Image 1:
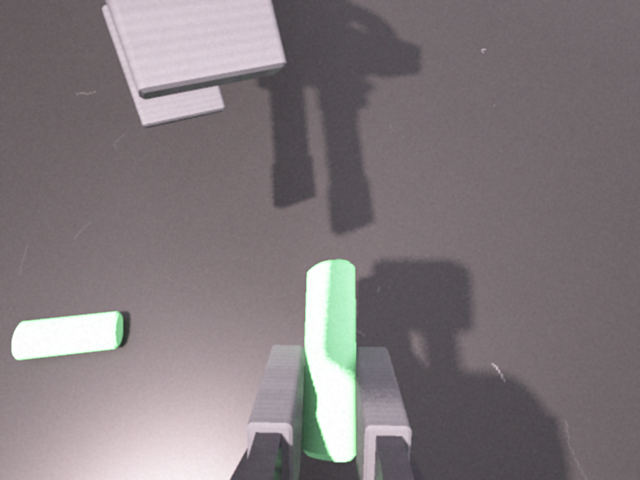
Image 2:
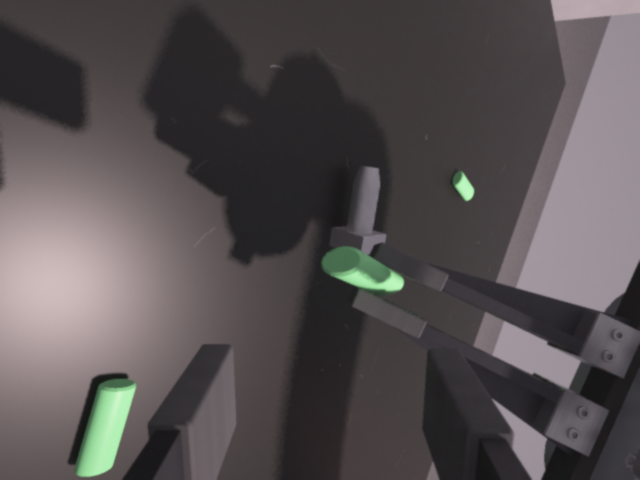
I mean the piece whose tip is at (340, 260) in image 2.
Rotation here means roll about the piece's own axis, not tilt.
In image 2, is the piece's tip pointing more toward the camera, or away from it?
Toward
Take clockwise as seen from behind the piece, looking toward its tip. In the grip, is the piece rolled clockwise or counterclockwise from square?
Clockwise
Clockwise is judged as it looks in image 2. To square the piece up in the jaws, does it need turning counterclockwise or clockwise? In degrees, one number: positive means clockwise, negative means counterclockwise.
27
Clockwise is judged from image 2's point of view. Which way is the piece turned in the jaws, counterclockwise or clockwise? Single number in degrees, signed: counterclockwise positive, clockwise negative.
27
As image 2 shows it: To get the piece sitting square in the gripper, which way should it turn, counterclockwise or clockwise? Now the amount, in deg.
Clockwise, 27°
